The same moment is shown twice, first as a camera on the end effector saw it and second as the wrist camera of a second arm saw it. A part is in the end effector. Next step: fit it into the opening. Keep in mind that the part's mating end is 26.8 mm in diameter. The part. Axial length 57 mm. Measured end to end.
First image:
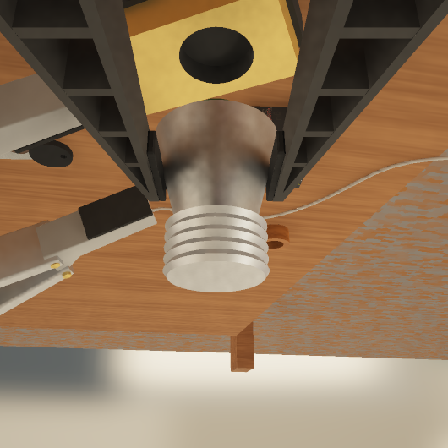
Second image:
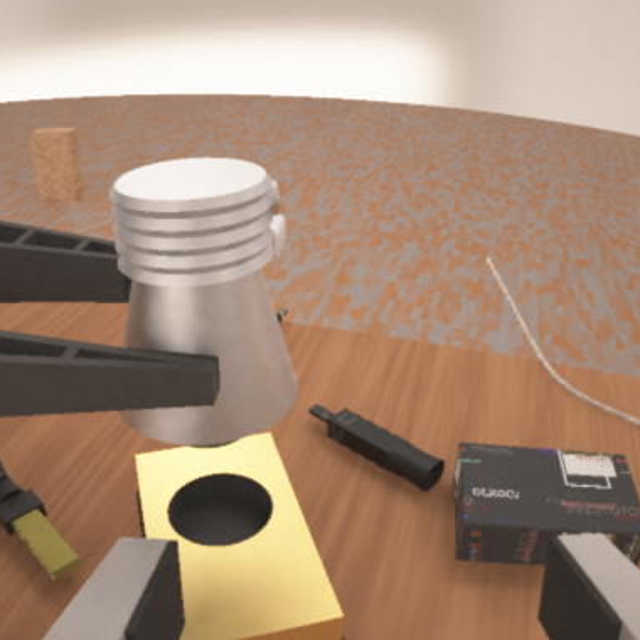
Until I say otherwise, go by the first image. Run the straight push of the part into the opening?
Yes. It's lined up and straight, so slide it straight in.
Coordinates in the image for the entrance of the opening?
(216, 57)
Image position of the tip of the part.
(216, 118)
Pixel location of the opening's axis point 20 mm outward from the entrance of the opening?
(216, 101)
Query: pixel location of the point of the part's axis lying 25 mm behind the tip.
(216, 182)
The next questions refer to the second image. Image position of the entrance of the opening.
(219, 507)
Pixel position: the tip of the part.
(210, 420)
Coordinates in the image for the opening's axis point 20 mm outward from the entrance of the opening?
(213, 446)
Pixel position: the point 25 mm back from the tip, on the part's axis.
(200, 324)
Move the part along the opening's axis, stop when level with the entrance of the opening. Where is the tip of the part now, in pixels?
(219, 507)
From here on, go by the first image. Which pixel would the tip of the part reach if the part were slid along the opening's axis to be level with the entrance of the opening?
(216, 57)
